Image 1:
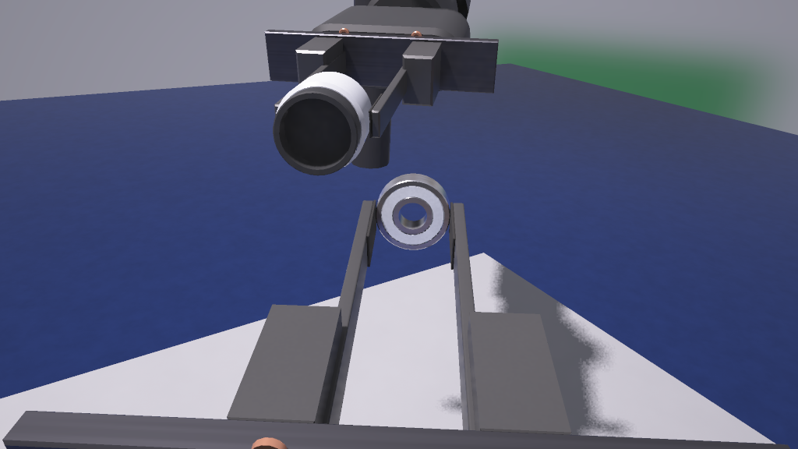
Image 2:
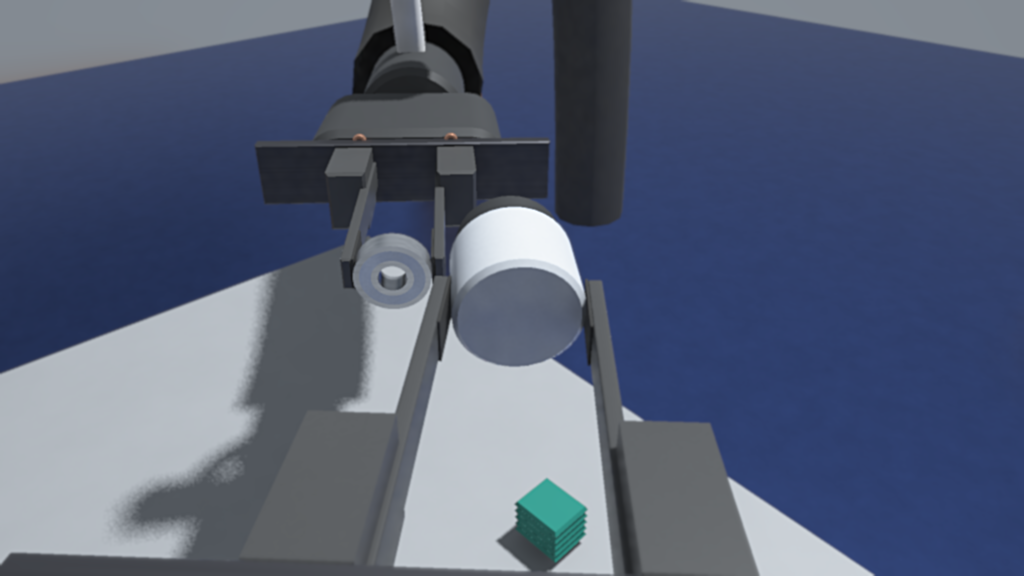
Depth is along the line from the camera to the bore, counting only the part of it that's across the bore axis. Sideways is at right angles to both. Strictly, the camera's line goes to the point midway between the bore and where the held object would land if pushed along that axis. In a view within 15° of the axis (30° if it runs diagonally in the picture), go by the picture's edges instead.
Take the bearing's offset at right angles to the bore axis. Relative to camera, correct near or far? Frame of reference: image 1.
Near
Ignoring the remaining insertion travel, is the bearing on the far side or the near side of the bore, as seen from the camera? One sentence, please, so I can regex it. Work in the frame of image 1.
It is on the far side.
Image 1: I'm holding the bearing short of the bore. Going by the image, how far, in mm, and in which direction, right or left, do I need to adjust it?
34 mm, left
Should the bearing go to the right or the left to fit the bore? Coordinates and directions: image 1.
It should go to the left.
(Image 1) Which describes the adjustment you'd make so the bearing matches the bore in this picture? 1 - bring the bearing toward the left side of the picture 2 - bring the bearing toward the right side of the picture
1
